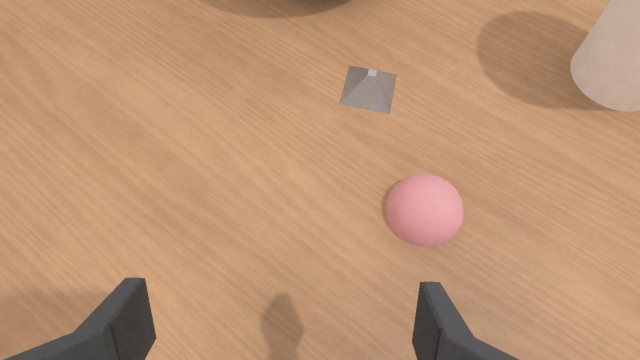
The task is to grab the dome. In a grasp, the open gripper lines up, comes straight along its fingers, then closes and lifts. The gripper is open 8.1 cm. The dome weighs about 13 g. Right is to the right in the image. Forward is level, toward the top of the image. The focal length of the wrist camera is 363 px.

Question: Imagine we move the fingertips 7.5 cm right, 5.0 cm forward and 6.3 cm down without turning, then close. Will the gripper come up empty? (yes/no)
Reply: yes

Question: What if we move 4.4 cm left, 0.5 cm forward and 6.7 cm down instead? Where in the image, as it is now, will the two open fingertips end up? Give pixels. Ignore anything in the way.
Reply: [118, 308] and [287, 310]

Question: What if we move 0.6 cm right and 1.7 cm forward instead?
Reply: [178, 253] and [427, 256]
